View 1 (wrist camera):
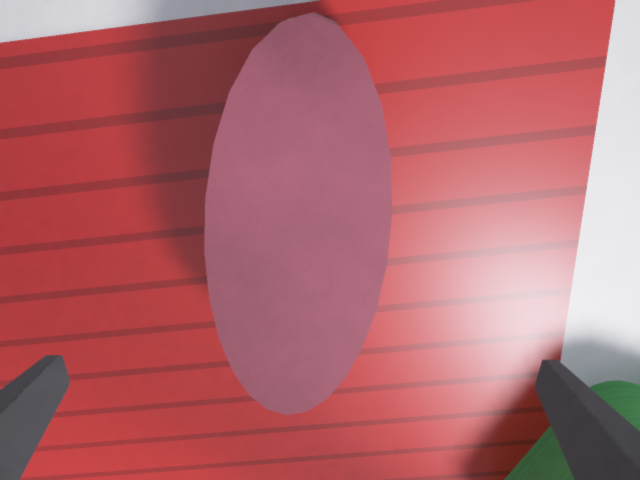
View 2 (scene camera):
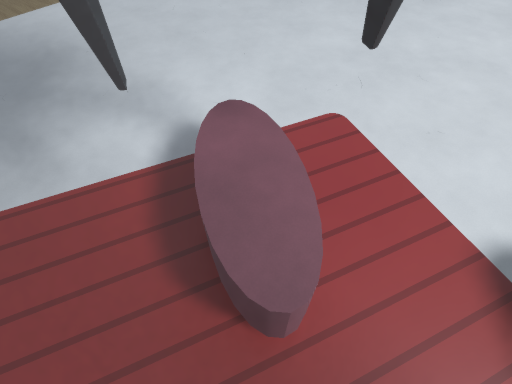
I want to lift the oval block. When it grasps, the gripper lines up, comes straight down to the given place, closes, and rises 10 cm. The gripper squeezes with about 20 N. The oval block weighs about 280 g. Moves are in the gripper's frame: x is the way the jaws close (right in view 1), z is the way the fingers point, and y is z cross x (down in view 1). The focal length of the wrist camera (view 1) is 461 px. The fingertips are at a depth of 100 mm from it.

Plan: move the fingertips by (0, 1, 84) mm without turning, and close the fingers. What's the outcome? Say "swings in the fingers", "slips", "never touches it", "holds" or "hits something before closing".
holds

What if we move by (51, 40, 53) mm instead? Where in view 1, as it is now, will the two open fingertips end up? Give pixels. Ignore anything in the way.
(308, 351) and (593, 354)

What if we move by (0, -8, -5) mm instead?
(45, 355) and (556, 360)

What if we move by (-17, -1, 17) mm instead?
(32, 317) and (442, 321)

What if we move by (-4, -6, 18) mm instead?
(80, 298) and (498, 302)

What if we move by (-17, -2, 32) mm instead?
(60, 281) and (428, 284)

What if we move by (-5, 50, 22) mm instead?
(125, 442) and (455, 445)
